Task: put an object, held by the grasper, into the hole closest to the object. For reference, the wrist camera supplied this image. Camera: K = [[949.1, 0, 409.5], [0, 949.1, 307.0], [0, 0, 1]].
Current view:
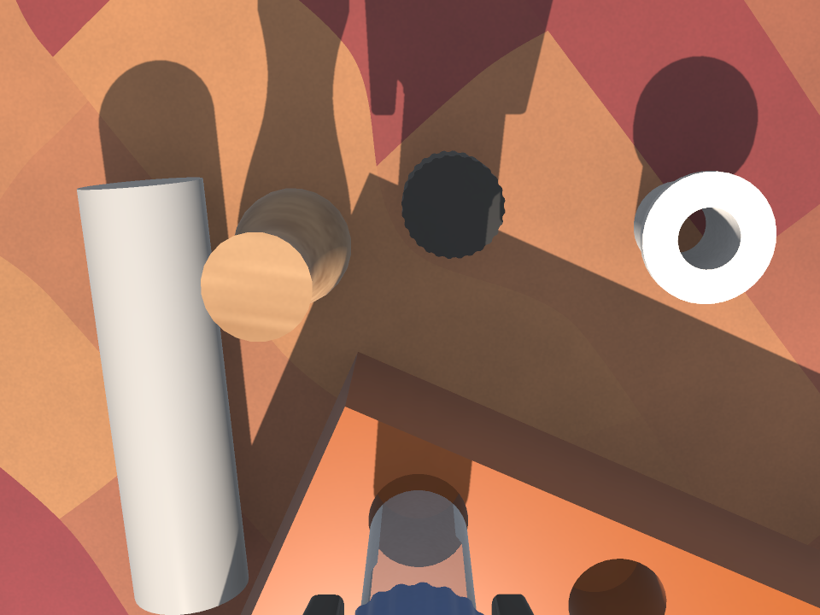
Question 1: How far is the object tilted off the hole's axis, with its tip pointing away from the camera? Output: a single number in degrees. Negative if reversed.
0
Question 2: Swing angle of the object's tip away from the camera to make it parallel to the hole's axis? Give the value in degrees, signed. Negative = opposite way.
0
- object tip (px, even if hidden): [418, 534]
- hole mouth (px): [418, 521]
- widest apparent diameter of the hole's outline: 100 px
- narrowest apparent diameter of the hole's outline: 93 px
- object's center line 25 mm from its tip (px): [418, 605]
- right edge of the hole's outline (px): [468, 520]
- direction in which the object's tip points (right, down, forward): [0.01, -0.20, 0.98]
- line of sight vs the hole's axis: 24 deg
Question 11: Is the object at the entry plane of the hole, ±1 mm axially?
no
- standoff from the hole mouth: 5 mm
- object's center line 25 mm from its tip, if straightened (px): [419, 605]
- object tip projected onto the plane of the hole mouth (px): [418, 521]
